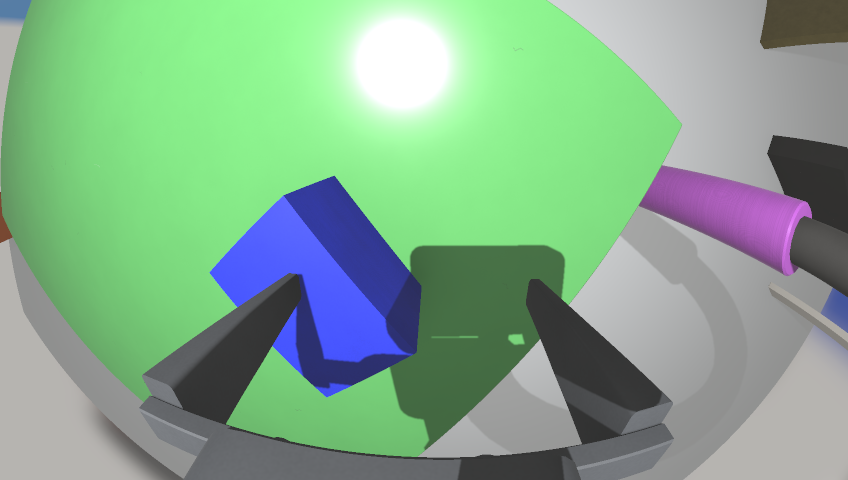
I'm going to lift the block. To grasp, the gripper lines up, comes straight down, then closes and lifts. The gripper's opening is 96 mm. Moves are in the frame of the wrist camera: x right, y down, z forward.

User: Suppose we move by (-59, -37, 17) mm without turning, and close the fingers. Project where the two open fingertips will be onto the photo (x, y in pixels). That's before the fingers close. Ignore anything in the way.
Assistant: (217, 208) and (389, 206)

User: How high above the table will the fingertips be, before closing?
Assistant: 48 mm

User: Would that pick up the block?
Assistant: No.
